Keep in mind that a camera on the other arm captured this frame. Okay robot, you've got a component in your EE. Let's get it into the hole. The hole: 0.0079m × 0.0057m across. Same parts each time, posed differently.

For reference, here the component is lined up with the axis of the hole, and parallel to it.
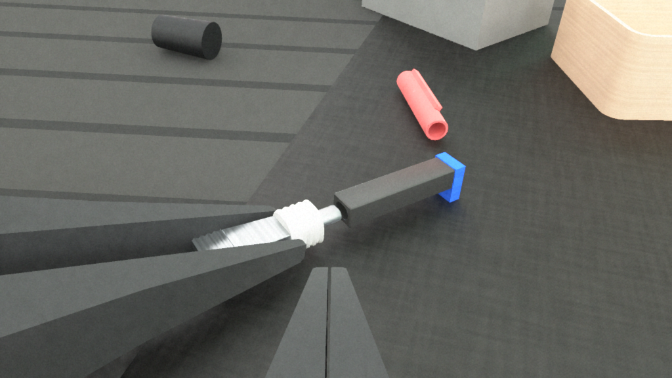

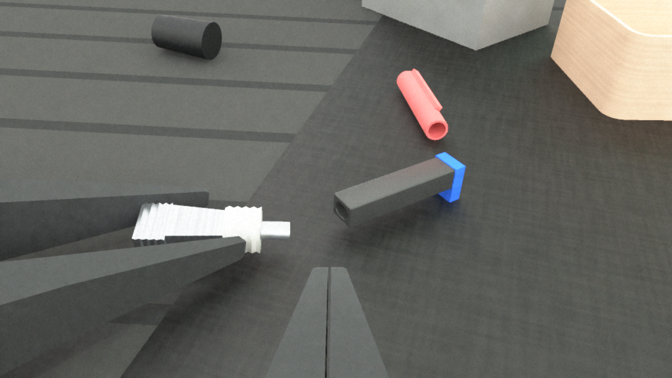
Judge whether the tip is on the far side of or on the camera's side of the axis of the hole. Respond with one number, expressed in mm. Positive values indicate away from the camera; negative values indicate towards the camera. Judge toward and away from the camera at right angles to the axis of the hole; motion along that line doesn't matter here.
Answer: 1.6
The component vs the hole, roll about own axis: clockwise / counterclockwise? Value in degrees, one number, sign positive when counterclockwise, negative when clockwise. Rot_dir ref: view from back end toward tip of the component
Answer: -8
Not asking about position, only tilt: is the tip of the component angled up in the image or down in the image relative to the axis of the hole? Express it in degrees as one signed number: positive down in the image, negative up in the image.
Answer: 22
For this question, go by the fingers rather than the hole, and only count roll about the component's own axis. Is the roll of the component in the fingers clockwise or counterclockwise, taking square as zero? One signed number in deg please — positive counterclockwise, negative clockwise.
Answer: -8
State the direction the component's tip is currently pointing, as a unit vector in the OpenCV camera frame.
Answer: [1.00, 0.03, 0.09]

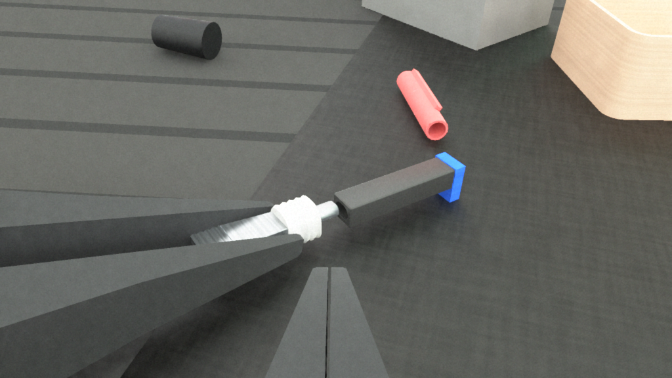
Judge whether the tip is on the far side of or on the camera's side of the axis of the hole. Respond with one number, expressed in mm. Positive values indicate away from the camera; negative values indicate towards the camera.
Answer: 1.6
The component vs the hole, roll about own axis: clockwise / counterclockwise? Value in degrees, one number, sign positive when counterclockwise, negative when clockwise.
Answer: 5
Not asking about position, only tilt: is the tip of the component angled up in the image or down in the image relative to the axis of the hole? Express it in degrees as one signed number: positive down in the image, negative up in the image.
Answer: 0
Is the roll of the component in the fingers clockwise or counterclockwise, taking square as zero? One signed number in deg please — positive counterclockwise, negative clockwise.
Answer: 5
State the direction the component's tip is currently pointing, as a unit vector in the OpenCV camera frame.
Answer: [0.84, -0.29, 0.46]

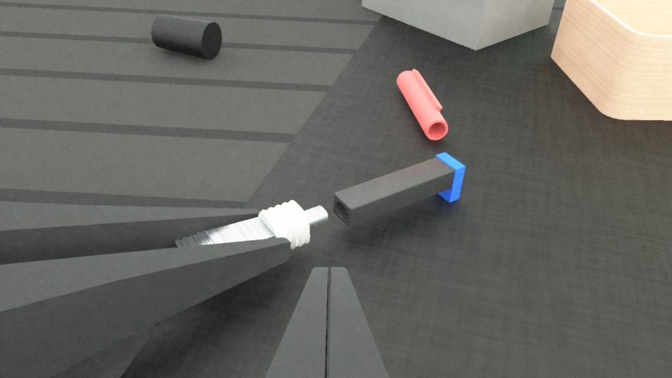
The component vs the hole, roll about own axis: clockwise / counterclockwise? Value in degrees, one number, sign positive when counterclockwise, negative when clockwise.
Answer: 2
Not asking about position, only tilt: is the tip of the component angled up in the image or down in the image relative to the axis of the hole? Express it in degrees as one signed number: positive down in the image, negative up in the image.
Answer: 0
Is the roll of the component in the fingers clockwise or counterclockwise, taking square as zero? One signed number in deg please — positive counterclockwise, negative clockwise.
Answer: -4
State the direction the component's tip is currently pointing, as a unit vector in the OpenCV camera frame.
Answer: [0.84, -0.29, 0.46]

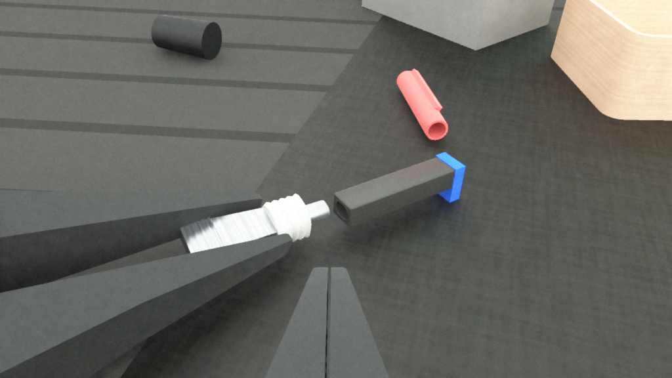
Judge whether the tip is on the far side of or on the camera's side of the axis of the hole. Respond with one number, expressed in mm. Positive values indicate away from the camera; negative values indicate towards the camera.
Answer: 3.0
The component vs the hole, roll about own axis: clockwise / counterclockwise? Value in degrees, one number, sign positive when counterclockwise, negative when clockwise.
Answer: -12
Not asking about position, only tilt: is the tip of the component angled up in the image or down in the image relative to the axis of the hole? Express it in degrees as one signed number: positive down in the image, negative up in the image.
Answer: 2
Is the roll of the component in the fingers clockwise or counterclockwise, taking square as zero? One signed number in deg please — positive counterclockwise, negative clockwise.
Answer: 0
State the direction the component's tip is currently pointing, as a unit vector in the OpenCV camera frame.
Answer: [0.87, -0.26, 0.42]

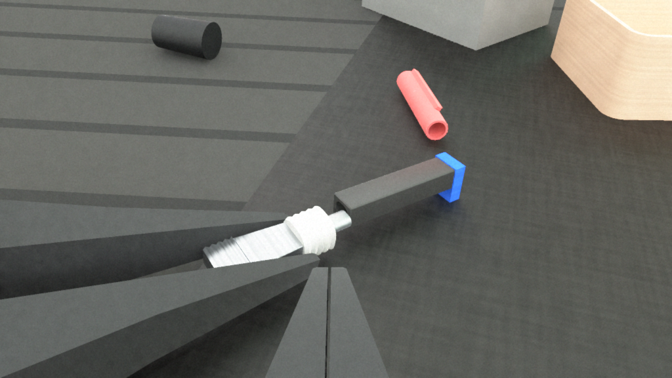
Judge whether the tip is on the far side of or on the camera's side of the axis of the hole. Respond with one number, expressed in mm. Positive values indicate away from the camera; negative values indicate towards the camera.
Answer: -3.1
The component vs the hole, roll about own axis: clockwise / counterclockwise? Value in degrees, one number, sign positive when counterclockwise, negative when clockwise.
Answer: -10
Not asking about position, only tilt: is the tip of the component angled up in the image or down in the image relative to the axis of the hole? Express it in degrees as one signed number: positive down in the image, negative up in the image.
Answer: -2
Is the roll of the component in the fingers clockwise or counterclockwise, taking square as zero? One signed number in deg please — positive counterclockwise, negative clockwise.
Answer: -4
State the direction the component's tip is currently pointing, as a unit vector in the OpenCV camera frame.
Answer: [0.81, -0.31, 0.49]

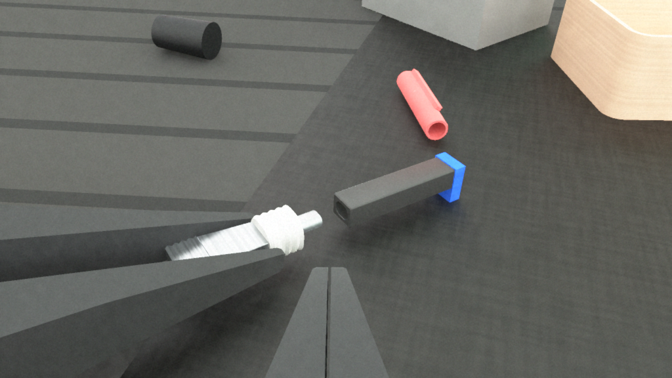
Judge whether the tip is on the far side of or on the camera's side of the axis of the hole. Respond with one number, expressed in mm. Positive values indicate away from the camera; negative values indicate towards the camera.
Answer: -3.2
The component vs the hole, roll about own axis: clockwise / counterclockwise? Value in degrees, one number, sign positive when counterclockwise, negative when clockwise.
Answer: -2
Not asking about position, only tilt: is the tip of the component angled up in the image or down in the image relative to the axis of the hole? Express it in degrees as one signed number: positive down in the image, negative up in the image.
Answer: 0
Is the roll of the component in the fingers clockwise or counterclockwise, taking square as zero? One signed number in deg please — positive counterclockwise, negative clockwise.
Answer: -2
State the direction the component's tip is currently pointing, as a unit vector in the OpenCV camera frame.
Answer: [0.83, -0.30, 0.47]

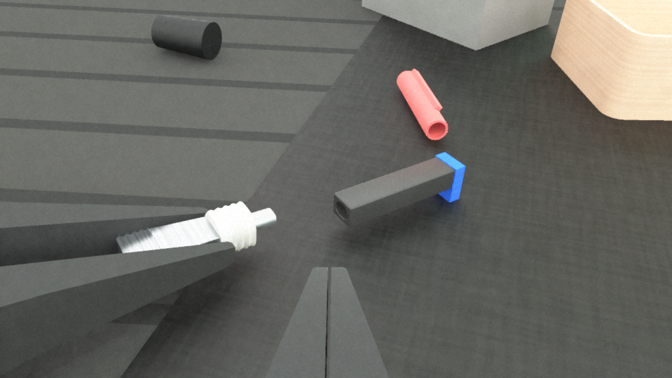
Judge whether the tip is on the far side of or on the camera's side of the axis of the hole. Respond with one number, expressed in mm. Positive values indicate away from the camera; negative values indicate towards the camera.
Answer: 6.4
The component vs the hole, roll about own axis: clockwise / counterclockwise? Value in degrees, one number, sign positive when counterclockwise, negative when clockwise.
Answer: -3
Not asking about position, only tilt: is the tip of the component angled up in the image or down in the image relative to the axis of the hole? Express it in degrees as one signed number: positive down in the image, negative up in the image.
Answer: 2
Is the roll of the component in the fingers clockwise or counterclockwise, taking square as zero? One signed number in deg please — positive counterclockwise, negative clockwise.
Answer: -3
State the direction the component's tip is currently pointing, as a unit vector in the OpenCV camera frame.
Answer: [0.83, -0.26, 0.49]
